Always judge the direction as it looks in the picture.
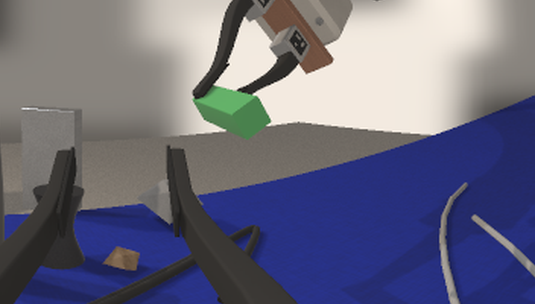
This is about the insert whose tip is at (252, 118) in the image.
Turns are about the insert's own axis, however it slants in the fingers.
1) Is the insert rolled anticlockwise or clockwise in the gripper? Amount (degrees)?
8° clockwise
